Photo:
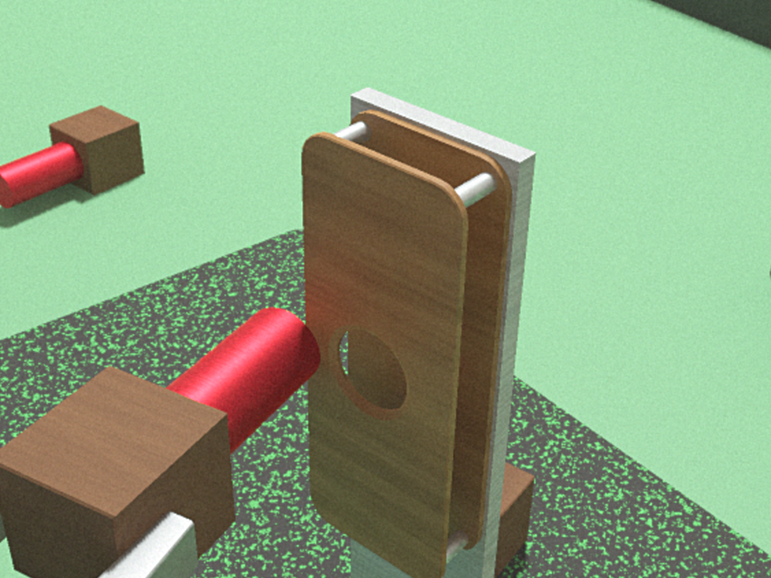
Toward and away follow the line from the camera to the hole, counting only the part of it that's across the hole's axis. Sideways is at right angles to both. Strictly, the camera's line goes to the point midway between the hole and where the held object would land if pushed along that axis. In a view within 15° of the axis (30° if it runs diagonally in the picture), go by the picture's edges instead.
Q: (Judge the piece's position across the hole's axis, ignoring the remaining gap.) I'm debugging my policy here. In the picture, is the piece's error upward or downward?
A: Upward
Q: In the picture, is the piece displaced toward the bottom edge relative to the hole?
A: No
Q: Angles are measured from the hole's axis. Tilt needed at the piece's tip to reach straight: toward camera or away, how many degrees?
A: Toward, 7°
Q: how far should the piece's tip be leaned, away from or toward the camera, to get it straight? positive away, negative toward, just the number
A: -7°
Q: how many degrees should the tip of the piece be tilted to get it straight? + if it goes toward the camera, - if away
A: +7°
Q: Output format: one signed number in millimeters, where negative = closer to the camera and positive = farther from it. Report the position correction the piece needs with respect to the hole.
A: -21.1
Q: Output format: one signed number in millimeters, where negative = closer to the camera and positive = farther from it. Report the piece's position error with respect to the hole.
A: 21.1
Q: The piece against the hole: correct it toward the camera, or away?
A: toward the camera
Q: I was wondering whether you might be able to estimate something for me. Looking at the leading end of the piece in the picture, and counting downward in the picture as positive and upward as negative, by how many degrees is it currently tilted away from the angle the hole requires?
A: -8°
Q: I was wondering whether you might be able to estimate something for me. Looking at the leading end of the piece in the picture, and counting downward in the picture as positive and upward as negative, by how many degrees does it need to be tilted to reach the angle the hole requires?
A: +8°
